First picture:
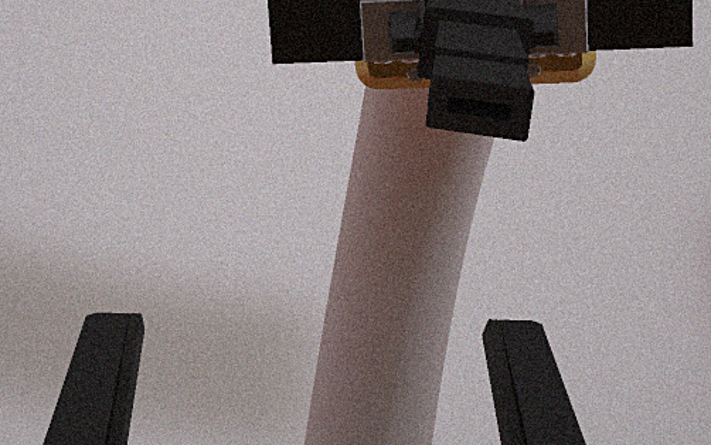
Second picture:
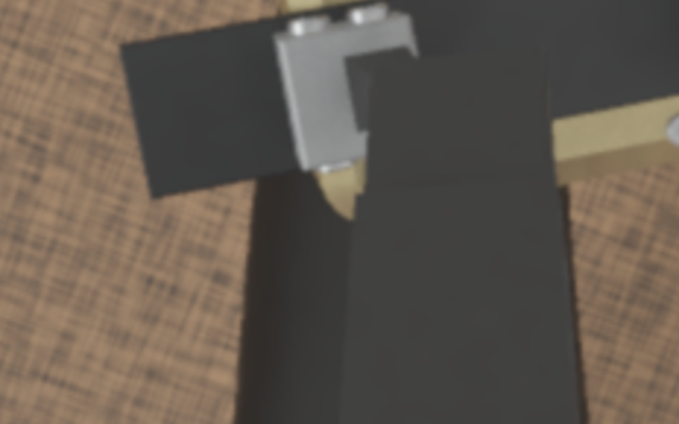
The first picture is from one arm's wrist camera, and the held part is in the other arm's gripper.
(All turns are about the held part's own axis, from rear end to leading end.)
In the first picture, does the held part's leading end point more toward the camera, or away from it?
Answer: Toward
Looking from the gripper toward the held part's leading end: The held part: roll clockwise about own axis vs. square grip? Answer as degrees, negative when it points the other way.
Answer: -10
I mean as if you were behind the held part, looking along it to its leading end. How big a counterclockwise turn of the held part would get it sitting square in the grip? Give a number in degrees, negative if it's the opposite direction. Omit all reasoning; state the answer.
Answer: -10
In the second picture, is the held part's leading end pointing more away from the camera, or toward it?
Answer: Away
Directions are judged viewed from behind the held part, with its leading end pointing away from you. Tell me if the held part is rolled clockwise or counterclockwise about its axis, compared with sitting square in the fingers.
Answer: Counterclockwise
